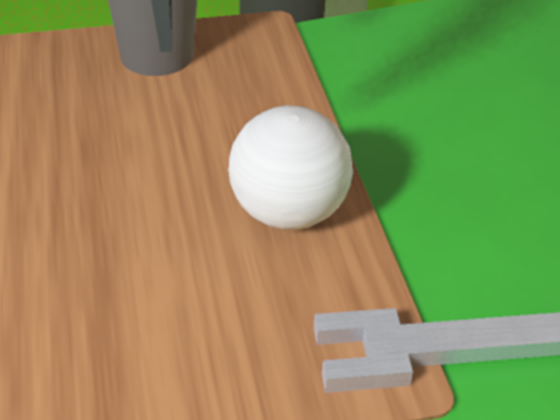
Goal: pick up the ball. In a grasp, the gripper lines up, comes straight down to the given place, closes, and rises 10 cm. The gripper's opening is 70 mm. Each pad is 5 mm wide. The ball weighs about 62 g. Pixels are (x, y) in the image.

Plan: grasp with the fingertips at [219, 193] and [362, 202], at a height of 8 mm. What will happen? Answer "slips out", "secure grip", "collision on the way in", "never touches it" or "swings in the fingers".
secure grip
